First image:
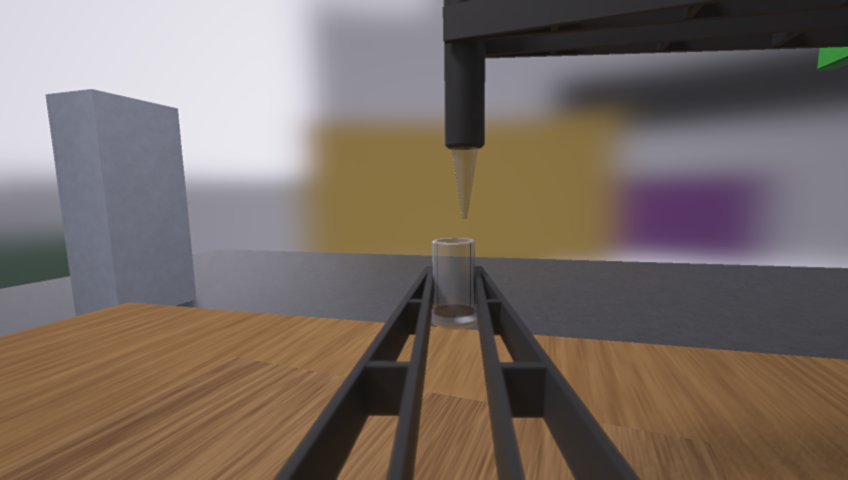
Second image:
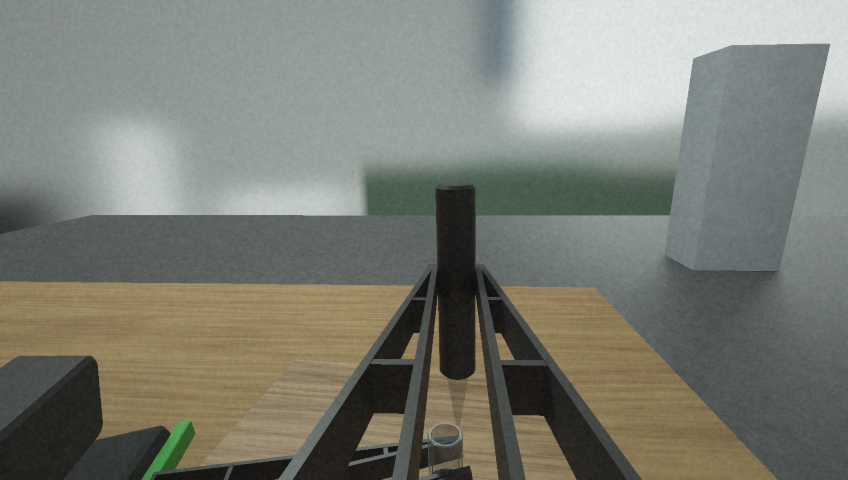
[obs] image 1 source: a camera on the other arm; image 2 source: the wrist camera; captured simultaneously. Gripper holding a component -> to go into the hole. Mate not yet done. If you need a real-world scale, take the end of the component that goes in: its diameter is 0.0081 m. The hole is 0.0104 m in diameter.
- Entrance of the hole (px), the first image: [453, 240]
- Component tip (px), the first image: [464, 218]
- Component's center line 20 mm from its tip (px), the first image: [464, 152]
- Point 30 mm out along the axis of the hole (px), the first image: [452, 139]
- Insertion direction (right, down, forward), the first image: [0.01, 0.99, 0.15]
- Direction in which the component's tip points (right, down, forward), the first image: [0.01, 0.99, 0.15]
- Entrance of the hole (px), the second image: [445, 433]
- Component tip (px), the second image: [457, 423]
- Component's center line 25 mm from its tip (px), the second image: [457, 361]
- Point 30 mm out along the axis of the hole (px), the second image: [443, 361]
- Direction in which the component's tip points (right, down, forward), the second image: [0.02, 0.96, 0.26]
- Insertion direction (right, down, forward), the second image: [0.02, 0.97, 0.26]
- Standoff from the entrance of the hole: 6.5 mm
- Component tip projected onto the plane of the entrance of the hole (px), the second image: [458, 438]
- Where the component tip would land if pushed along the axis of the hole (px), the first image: [464, 238]
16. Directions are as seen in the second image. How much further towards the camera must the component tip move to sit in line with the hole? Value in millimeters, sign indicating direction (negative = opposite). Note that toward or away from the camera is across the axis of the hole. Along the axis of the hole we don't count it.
-2.6
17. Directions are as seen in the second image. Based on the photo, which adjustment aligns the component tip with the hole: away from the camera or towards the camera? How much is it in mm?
Away, 2.6 mm
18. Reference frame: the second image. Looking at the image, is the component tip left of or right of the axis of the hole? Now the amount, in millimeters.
Right, 4.7 mm
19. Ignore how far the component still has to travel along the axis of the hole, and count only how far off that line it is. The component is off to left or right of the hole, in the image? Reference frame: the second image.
Right
